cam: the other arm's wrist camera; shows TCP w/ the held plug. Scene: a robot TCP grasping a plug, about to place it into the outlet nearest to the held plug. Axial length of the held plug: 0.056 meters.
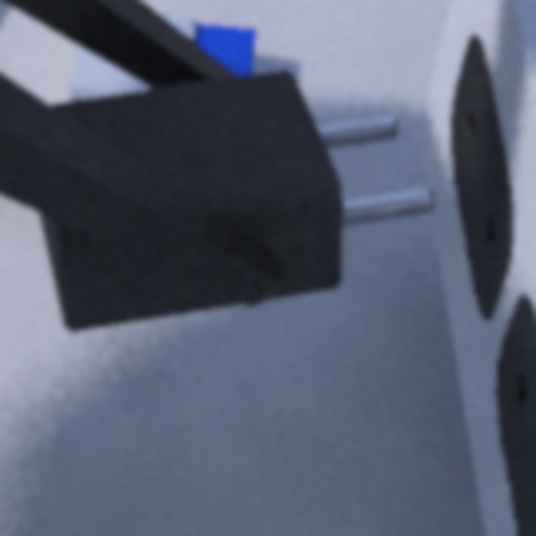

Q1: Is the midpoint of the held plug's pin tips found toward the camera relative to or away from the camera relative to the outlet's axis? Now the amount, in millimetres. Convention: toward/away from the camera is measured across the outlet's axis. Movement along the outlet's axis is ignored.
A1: Unclear from this view: probably between 7 mm toward and 3 mm away. A closer look or another angle would help.
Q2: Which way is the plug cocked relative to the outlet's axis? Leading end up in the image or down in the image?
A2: Up
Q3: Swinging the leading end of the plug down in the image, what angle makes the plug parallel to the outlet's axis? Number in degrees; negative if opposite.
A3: 7
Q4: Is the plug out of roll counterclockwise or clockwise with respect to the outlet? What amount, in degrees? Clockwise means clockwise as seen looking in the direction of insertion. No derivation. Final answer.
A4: 20 degrees counterclockwise
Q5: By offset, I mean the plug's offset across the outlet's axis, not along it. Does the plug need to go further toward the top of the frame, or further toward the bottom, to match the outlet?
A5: Further toward the bottom
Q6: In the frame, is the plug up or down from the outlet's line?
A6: It's up from the line in the frame.
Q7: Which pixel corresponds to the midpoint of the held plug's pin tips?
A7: (412, 161)
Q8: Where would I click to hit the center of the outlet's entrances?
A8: (480, 176)
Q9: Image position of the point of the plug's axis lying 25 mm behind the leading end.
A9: (252, 185)
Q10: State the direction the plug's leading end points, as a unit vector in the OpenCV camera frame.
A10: [0.98, -0.14, 0.17]
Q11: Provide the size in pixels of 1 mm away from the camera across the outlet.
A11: 1.5
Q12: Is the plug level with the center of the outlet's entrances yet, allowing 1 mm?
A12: No
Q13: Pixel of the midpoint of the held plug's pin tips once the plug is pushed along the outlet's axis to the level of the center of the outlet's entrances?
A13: (477, 159)
